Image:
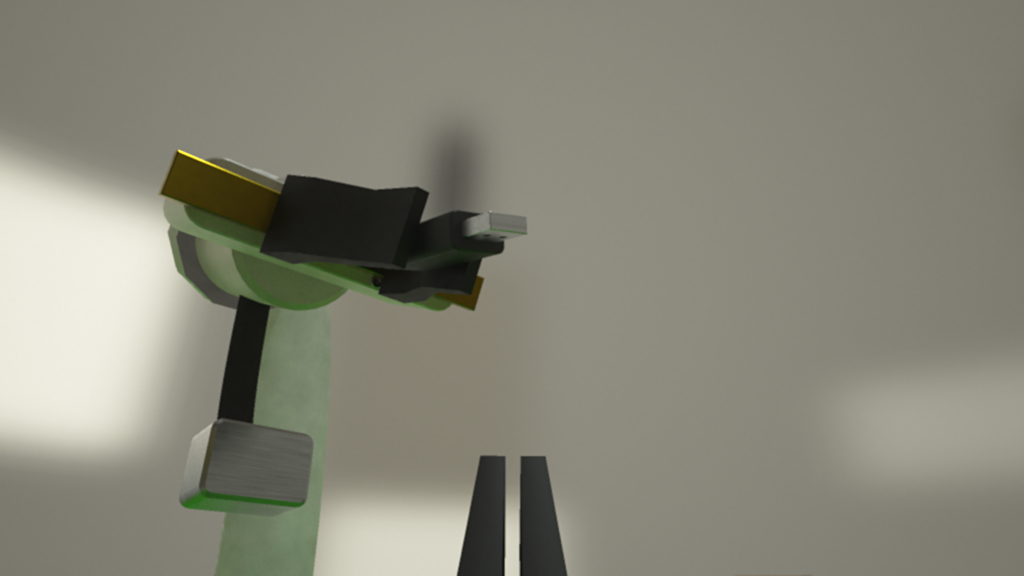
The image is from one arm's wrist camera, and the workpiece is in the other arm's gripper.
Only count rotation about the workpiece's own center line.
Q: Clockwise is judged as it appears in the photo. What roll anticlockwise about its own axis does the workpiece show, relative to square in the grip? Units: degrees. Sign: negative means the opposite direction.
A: 16.2
